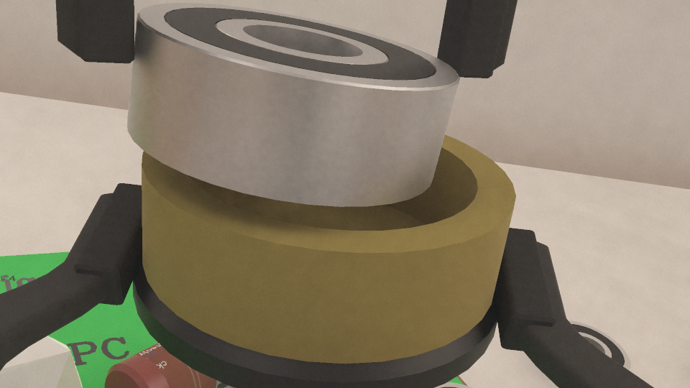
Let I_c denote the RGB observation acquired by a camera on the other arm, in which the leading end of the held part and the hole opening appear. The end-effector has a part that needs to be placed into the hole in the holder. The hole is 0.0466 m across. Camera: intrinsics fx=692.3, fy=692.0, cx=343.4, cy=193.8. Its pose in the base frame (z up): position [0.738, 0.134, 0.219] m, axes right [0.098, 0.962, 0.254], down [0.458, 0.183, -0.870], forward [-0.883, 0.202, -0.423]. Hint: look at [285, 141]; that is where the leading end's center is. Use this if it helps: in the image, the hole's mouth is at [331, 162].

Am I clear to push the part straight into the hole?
No. Swing the part's tail end 5° to the left and 2° nearer to the camera, pivoting on its leading end. Shift the part 7.5 mm to the right and 3.0 mm further from the camera. Then slide it straight in.
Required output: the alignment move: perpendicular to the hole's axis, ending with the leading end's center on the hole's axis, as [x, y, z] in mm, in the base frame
[-2.3, 7.7, 1.0]
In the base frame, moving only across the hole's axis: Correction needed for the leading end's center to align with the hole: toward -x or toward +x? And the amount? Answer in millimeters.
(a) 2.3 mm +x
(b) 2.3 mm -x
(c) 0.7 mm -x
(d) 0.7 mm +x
b
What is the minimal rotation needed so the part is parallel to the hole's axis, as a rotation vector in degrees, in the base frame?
[6, 2, 1]
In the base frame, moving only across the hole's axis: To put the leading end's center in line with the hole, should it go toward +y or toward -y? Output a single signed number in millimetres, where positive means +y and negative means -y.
7.7
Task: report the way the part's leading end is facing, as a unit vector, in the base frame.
[0.08, 0.05, -1.00]
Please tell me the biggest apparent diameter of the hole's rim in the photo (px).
297
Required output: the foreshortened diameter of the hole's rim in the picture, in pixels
110
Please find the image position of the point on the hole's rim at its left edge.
[184, 148]
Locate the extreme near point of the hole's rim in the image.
[331, 229]
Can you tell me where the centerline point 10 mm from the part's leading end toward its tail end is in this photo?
[296, 78]
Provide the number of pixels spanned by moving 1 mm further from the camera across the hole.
2.3
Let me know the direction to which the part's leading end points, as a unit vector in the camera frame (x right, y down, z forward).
[-0.20, 0.91, 0.36]
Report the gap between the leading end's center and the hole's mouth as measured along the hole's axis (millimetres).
3.8
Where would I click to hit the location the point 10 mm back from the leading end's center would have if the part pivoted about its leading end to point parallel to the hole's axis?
[290, 77]
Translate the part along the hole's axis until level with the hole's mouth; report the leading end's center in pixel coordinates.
[283, 164]
